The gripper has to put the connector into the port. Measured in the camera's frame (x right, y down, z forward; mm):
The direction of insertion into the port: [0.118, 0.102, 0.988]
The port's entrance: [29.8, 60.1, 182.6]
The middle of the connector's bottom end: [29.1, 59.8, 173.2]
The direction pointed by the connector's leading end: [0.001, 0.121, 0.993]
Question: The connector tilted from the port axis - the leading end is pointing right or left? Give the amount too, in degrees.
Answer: left, 7°

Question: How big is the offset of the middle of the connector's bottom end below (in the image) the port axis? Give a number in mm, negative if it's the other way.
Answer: 0.7

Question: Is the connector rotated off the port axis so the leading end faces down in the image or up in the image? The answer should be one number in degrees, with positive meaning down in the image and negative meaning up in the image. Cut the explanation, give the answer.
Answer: 1

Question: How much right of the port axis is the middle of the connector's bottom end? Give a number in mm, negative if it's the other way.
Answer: 0.5
